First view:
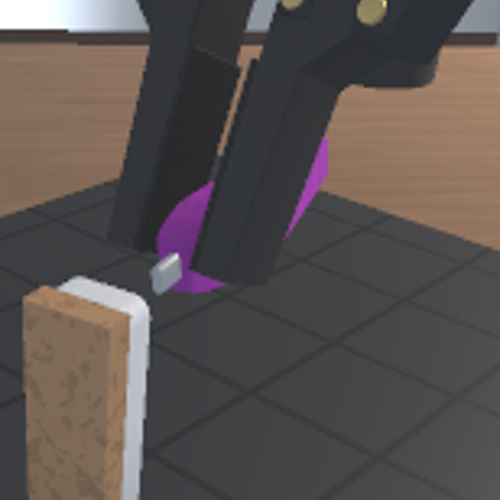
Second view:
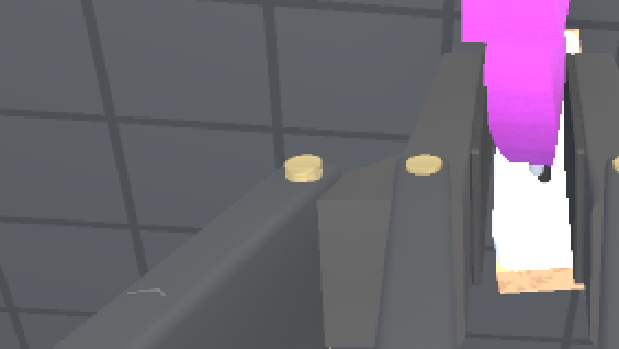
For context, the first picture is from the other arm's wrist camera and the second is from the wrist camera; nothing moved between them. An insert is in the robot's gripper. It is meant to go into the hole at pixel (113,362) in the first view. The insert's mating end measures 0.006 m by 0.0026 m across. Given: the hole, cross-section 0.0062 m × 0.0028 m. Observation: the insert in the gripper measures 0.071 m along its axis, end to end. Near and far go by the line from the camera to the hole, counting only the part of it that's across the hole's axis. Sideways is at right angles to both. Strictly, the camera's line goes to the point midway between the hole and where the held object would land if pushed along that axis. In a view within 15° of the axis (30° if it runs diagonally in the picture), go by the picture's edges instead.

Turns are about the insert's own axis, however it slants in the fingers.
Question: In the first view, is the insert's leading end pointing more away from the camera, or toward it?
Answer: Toward
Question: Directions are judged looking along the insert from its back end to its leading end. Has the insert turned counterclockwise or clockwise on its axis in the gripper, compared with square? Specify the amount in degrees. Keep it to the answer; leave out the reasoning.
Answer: 8° clockwise
